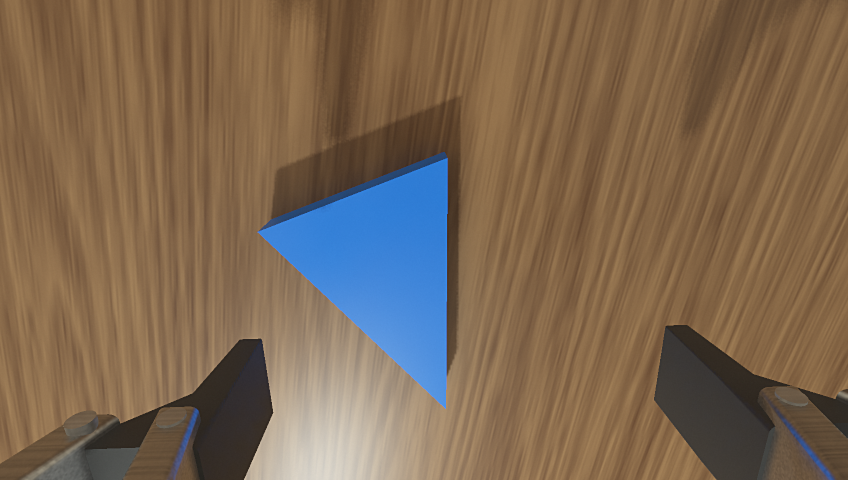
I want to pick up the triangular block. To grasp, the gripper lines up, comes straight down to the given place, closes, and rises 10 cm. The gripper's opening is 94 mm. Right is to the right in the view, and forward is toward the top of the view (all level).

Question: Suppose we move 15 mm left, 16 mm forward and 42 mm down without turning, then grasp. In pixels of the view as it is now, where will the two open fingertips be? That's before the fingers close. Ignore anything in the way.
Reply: (255, 252) and (554, 243)

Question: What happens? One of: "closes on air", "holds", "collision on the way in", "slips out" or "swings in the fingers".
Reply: holds
